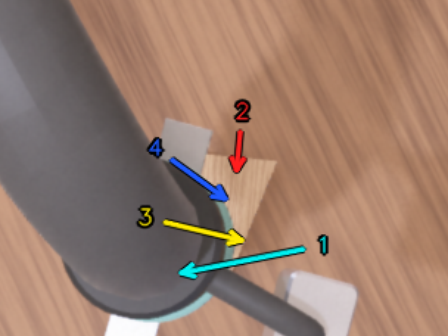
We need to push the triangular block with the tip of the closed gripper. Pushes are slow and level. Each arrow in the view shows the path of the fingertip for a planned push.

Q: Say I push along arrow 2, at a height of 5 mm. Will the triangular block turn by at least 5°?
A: No.

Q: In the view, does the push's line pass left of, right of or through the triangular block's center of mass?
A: Through it

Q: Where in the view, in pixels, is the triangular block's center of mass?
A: (232, 202)

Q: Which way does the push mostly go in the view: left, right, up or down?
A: down

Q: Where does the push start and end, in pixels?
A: From (240, 132) to (236, 170)
